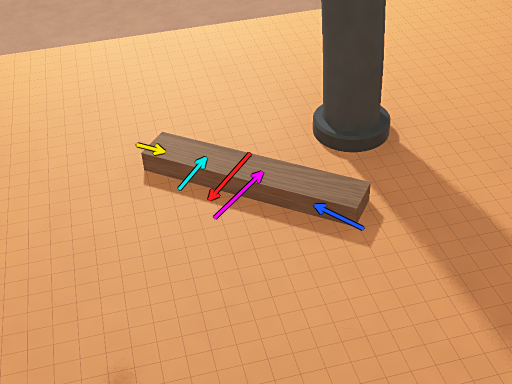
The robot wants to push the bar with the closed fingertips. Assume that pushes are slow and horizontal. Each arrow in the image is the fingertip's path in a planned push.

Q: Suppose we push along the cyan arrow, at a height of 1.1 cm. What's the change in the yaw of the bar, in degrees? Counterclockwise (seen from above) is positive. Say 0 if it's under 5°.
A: -16
